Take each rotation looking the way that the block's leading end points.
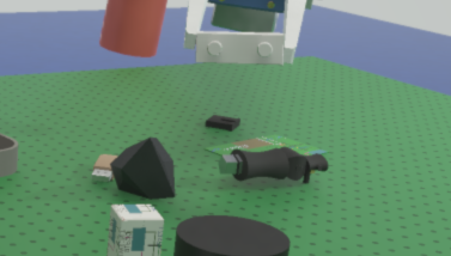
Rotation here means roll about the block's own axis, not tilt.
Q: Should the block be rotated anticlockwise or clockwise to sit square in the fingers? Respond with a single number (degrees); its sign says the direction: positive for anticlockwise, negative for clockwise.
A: 7
